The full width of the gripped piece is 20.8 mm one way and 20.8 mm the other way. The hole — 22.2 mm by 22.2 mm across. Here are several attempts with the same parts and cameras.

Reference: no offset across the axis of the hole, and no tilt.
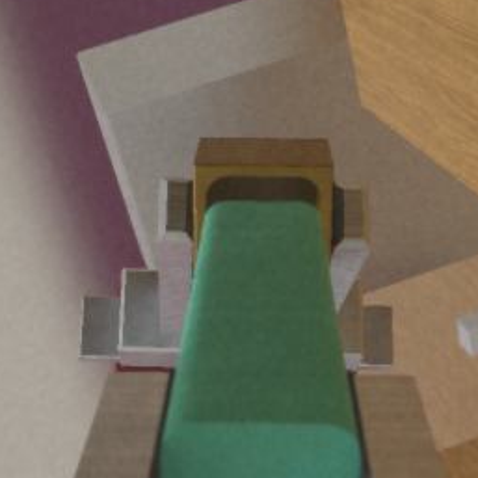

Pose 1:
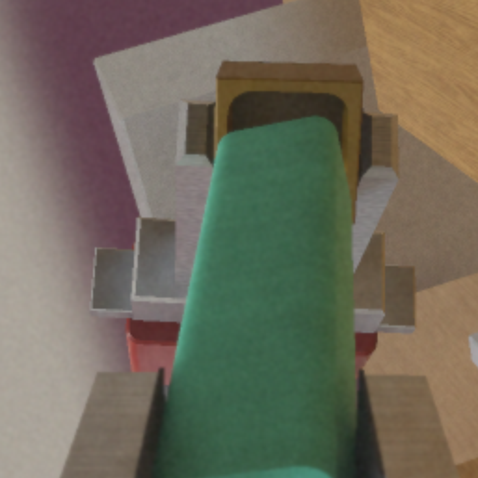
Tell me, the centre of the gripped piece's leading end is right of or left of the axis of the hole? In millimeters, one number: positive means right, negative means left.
0

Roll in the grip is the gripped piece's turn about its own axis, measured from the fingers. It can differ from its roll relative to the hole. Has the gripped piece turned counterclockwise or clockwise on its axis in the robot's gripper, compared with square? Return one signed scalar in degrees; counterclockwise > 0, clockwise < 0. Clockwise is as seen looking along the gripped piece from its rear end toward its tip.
14

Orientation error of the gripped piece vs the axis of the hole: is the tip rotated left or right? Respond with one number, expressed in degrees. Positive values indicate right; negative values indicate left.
2
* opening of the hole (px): [287, 152]
